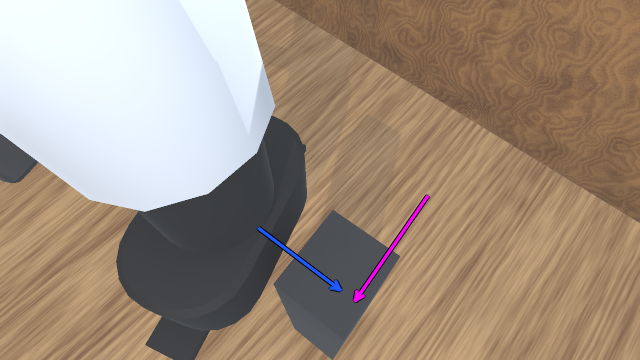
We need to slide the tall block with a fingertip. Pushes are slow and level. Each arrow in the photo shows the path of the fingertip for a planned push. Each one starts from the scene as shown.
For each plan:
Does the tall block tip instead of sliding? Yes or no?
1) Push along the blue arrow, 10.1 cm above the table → Yes
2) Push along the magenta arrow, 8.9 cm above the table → Yes
